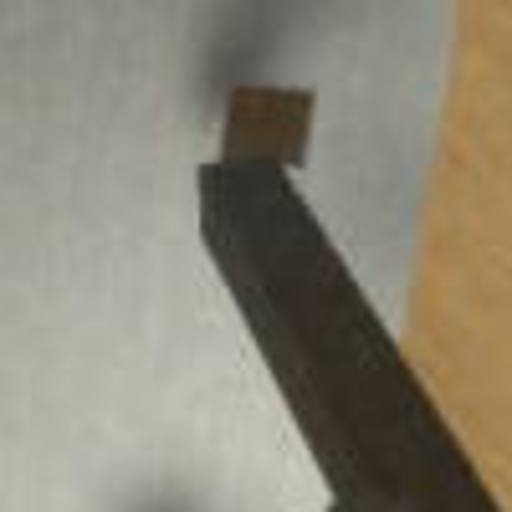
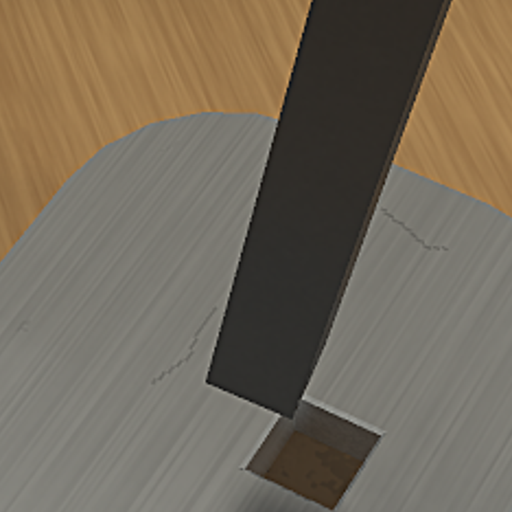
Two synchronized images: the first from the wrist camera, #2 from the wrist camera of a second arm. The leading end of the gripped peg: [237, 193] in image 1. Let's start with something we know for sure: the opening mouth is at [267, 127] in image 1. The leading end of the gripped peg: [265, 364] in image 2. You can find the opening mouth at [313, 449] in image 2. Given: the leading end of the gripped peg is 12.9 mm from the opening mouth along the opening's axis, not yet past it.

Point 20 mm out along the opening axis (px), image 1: [277, 210]
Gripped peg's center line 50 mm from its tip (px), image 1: [399, 480]
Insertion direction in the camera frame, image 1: [-0.20, -0.32, 0.93]
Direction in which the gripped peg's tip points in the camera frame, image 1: [-0.39, -0.33, 0.86]
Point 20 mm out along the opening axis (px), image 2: [312, 310]
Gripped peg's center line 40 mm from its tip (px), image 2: [363, 62]
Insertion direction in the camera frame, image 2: [-0.02, 0.58, 0.82]
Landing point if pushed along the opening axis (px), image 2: [268, 450]
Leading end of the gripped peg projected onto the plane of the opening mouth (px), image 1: [233, 142]

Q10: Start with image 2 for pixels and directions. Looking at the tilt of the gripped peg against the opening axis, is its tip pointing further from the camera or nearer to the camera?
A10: Further

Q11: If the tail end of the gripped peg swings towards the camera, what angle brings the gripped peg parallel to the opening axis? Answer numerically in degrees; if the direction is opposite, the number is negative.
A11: -6

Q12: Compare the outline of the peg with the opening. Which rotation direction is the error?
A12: Counterclockwise

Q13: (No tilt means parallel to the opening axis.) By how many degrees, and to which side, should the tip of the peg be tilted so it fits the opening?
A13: 10° to the right
